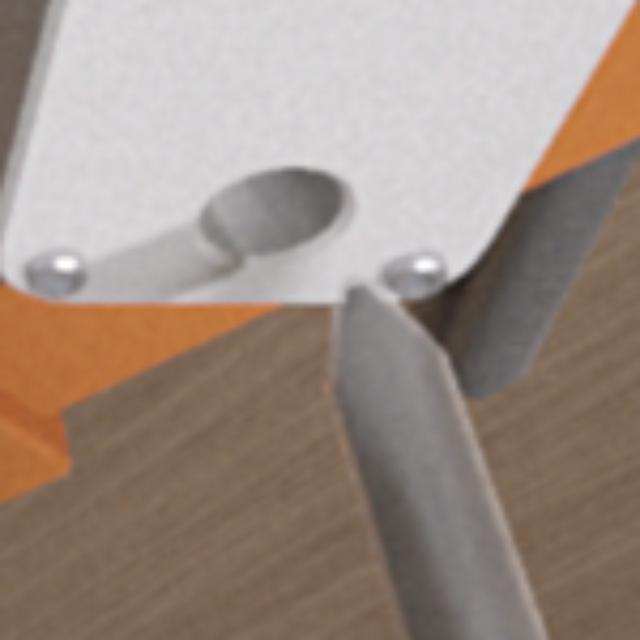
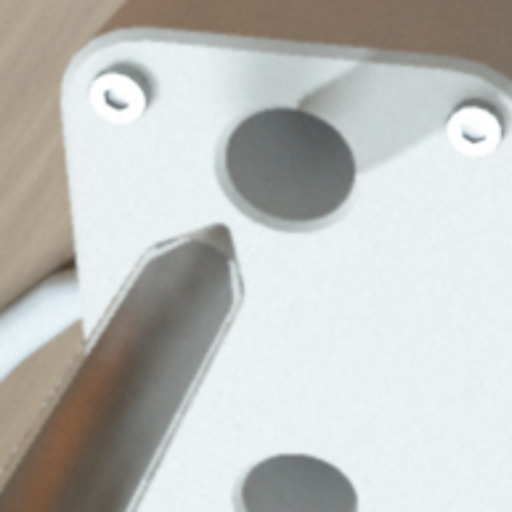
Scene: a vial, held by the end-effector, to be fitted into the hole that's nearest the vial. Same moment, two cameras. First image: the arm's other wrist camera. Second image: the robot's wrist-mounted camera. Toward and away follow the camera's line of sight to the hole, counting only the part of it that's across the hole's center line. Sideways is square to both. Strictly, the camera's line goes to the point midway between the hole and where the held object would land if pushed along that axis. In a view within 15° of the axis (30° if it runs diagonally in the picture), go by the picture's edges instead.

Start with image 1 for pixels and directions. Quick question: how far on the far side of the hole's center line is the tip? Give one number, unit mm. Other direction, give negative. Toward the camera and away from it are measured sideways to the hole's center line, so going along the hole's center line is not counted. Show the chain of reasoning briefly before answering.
Image 1: tip at (355, 282), hole at (273, 219)
Image 2: tip at (219, 233), hole at (288, 169)
Let g be the gap along the axis, d the offset away from image 1's camera, and s the offset to the right in image 1
s ≈ 4.2 mm
In image 1 it looks 5.7 mm out along the axis: 0.81 g + 0.58 d - 0.01 s = 5.7
In image 2 it looks 6.9 mm out along the axis: 0.54 g - 0.52 d + 0.66 s = 6.9
Solving: g = 7.3 mm, d = -0.3 mm
Answer: -0.3
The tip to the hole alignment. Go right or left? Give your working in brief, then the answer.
Tip at (355, 282), hole at (273, 219)
Gap along the axis ≈ 7.3 mm
Pushed straight in, it lands at (328, 202)
Its miss has a component of 58.1 px right
Scale that way ≈ 13.77 px/mm
Offset = 58.1 / 13.77 = 4.2 mm
Answer: left
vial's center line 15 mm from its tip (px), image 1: (415, 467)
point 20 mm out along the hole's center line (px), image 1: (343, 454)
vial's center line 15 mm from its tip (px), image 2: (155, 343)
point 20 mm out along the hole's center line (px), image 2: (216, 304)
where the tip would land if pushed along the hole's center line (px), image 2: (245, 188)
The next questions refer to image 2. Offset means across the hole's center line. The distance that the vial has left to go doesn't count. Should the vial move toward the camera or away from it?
toward
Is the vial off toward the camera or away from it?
away
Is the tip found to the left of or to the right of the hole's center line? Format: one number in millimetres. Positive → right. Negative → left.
-2.3
